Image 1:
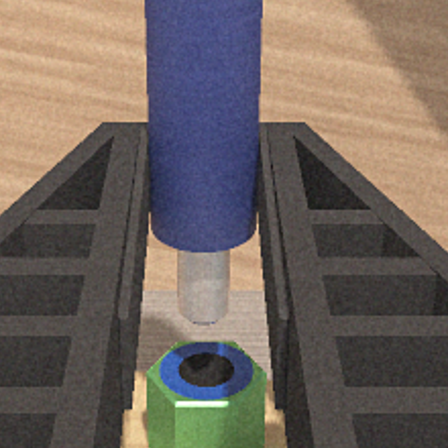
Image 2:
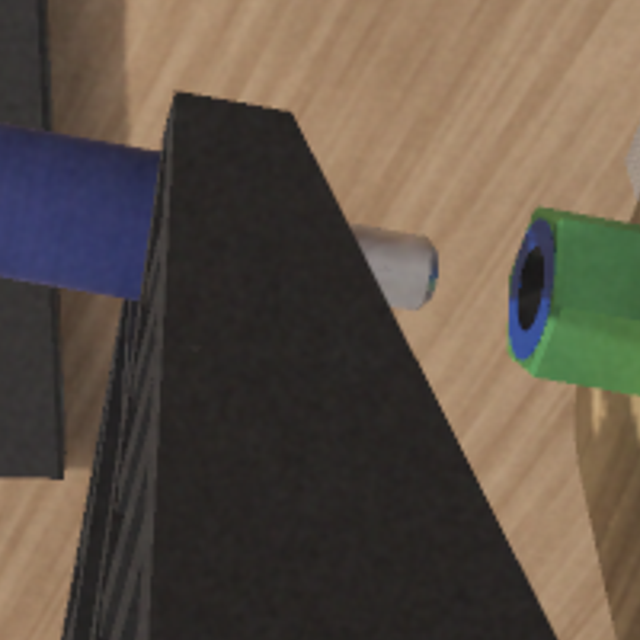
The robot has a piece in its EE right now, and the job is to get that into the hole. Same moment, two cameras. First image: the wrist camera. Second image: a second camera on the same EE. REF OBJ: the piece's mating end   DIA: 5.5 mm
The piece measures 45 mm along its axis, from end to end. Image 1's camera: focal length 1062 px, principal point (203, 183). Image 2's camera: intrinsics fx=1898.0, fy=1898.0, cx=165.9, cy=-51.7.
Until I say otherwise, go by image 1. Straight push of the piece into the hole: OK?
Yes. It's lined up and straight, so slide it straight in.
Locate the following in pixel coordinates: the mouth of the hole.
(206, 369)
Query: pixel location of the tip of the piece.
(203, 314)
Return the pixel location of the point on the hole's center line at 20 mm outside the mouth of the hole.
(206, 211)
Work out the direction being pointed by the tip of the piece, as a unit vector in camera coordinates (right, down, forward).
[0.00, 0.89, 0.46]
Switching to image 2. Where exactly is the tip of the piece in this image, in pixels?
(431, 275)
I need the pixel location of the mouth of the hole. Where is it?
(531, 288)
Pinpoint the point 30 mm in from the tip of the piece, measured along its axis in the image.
(26, 203)
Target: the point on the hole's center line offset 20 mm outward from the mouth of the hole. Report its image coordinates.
(265, 240)
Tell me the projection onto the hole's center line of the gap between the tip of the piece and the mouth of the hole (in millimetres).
7 mm
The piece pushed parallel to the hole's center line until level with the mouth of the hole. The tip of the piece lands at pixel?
(530, 293)
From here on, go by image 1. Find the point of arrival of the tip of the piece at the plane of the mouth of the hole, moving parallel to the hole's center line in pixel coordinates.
(203, 371)
